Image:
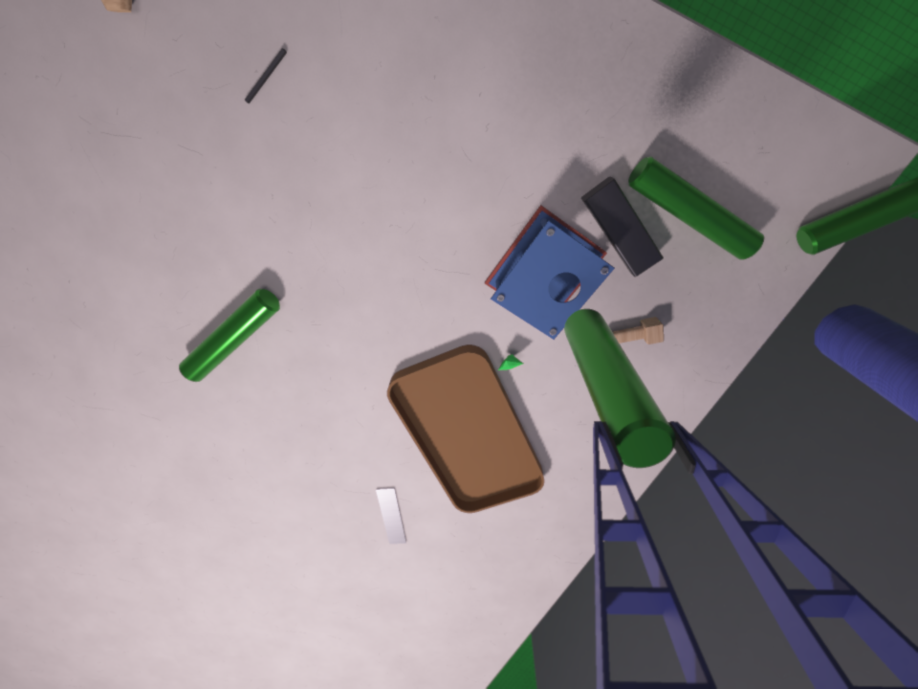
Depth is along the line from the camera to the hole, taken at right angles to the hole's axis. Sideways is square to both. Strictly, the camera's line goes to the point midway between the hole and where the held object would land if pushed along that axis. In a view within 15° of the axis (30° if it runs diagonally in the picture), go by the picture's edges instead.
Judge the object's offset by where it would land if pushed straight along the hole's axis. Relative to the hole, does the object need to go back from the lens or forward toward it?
Back from the lens, 4.8 mm.
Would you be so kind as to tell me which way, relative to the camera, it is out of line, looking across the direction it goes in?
Toward the camera
